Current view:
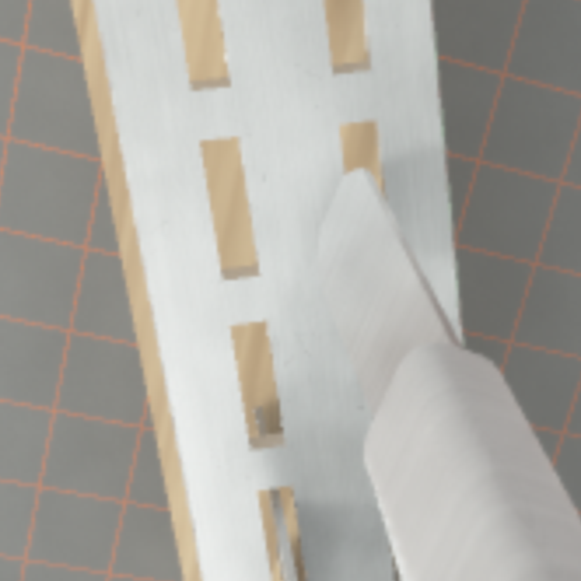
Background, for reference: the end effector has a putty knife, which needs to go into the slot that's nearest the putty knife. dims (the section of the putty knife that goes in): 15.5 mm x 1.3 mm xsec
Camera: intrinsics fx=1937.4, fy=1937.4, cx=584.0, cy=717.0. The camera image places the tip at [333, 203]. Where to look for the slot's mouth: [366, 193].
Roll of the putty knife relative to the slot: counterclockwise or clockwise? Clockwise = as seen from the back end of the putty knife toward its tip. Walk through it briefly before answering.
Across its tip, its midline runs from [322, 230] to [345, 176]
Matched to the slot, that would run from [337, 231] to [329, 174]
So it's rolled about 30° clockwise
Final answer: clockwise
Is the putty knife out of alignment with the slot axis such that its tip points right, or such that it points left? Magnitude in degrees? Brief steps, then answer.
Tip at [333, 203]
50 mm back along its center line: [400, 347]
If it were straight, that would be at [384, 350]
The difference has a component of 15.5 px right
At about 8.75 px/mm, that's 15.5 / 8.75 = 1.8 mm
Its back end leans asin(1.8 / 50) = 2° that way, so its tip points left
Final answer: 2° left
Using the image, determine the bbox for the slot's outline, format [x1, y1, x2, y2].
[338, 119, 393, 263]
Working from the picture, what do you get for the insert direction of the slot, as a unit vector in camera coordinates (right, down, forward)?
[-0.22, -0.55, 0.81]
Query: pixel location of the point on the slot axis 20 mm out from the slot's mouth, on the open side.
[386, 245]
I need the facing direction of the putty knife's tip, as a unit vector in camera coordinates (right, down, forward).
[-0.26, -0.54, 0.80]
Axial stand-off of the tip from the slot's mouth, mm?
1.3 mm
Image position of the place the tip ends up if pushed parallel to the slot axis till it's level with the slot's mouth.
[332, 200]
